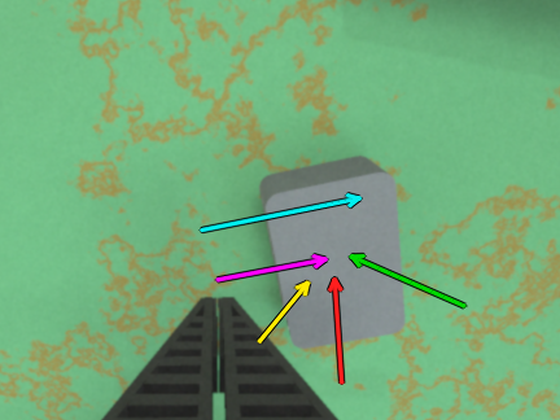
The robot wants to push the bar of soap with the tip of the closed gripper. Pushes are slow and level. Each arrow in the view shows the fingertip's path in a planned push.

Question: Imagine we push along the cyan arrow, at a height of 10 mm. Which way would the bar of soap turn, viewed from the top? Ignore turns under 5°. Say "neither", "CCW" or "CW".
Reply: CW

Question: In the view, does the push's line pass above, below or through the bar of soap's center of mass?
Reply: Above it

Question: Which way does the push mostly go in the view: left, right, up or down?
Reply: right

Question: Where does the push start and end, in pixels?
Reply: From [201, 230] to [359, 198]
